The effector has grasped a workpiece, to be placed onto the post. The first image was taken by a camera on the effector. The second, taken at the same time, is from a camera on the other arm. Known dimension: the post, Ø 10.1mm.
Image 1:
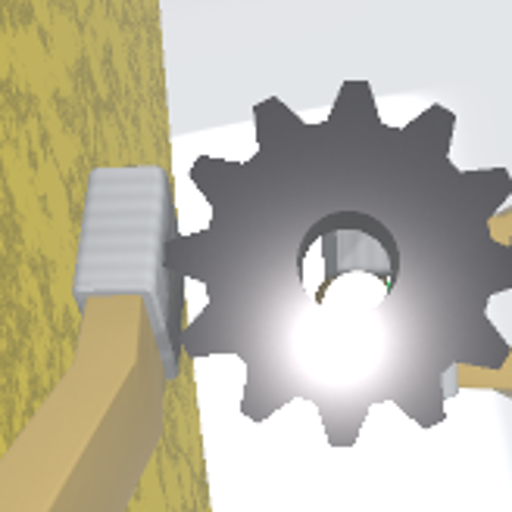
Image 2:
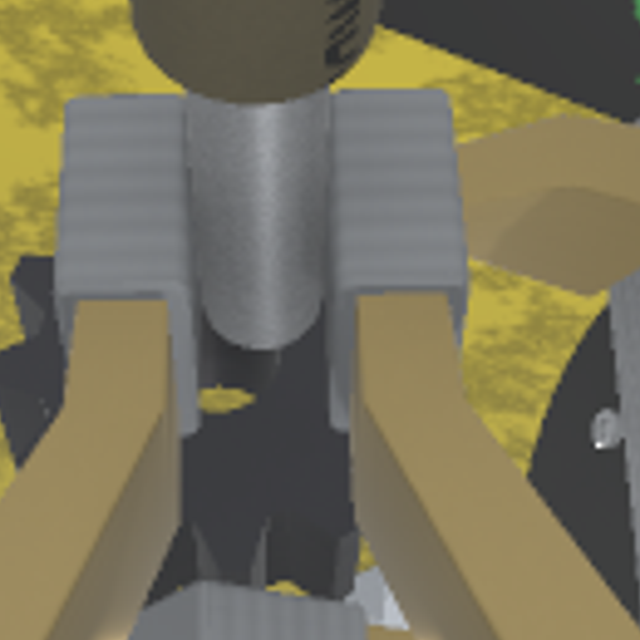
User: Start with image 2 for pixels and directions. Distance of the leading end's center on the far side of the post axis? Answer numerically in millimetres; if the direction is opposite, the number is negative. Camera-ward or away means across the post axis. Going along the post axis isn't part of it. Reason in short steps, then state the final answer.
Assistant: Leading end at [216, 352], post at [261, 295]
Gap along the axis ≈ 14.5 mm
Pushed straight on, it lands at [211, 281]
Its miss has a component of 16.2 px to the far side
Scale that way ≈ 10.52 px/mm
Offset = 16.2 / 10.52 = 1.5 mm
Final answer: 1.5

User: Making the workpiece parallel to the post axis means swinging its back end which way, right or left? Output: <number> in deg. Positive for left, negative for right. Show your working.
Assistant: Leading end at [216, 352]
20 mm back along its center line: [219, 435]
If it were straight, that would be at [223, 433]
The difference has a component of 3.5 px left
At about 9.75 px/mm, that's 3.5 / 9.75 = 0.4 mm
Its back end leans asin(0.4 / 20) = 1° that way, so its leading end points right
Final answer: -1
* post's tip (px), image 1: [357, 306]
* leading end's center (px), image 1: [346, 273]
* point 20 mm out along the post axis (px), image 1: [358, 304]
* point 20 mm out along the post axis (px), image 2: [263, 389]
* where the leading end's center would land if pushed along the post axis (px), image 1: [347, 277]
